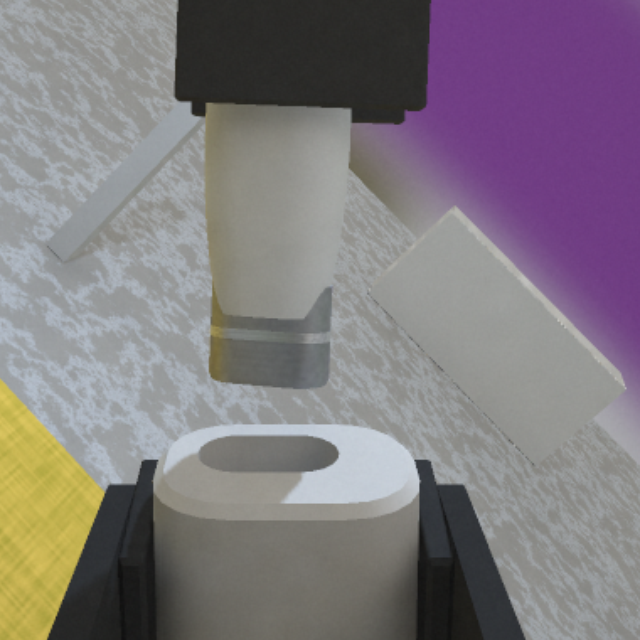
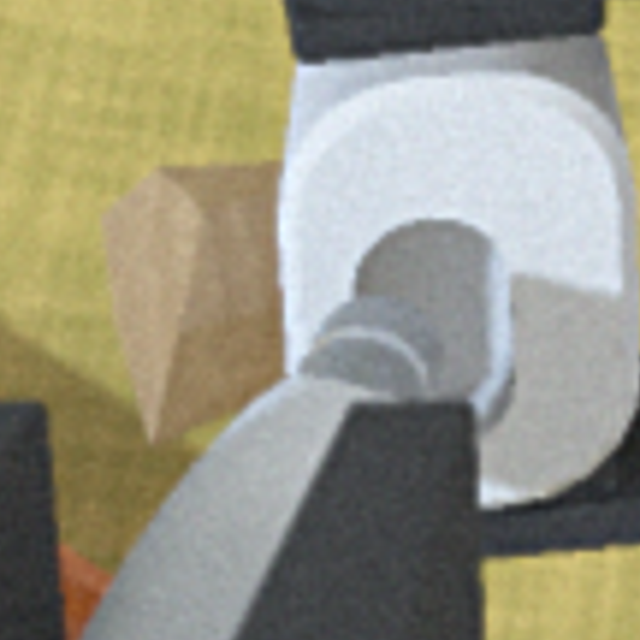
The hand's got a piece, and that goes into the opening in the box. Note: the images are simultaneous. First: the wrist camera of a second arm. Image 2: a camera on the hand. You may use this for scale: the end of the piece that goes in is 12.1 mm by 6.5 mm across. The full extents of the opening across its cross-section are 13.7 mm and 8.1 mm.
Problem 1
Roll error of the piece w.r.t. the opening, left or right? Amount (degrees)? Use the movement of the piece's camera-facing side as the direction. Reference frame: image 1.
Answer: 14° left

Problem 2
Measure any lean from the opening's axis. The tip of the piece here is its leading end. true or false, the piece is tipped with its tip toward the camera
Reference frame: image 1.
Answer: true

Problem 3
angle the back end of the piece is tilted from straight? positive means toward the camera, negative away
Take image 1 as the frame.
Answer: -12°

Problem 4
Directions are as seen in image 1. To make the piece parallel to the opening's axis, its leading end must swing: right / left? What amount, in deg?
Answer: 2° right

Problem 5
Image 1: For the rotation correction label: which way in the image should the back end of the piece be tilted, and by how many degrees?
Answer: Left, 2°

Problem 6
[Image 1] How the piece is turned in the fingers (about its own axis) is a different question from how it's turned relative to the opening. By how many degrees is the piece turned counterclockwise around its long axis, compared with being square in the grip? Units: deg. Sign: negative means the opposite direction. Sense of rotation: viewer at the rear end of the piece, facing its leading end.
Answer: -14

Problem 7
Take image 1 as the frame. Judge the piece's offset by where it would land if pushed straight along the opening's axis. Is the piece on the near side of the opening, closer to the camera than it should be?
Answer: No

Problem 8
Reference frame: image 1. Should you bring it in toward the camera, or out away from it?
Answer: In toward the camera

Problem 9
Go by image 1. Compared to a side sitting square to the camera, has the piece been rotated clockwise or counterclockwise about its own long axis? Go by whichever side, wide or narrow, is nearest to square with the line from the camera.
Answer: Clockwise
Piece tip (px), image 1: (268, 380)
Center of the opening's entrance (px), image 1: (268, 453)
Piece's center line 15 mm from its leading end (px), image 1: (274, 229)
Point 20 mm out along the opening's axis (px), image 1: (267, 252)
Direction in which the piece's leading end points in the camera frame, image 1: [-0.04, 1.00, -0.05]
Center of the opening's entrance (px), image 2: (434, 338)
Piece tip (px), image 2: (371, 401)
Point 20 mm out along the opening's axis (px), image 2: (437, 542)
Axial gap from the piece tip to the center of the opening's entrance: 6.1 mm
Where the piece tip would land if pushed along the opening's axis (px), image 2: (373, 344)
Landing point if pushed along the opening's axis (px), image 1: (268, 438)
